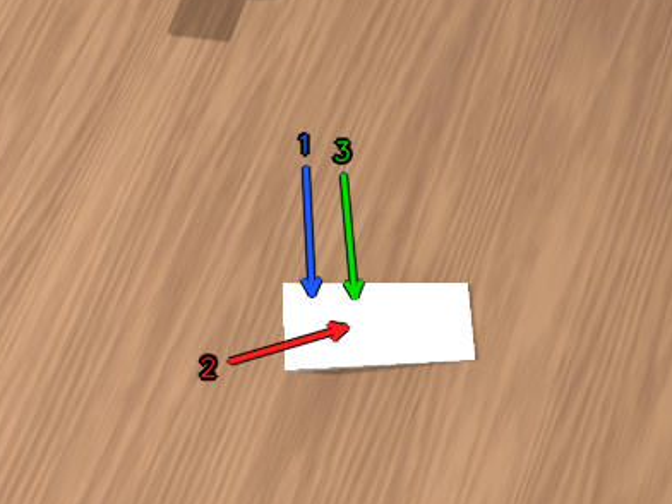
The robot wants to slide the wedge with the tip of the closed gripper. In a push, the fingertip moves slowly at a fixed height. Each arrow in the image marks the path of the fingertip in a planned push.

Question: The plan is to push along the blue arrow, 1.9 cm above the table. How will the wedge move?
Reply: It slides, and turns counterclockwise by about 15° (seen from above).
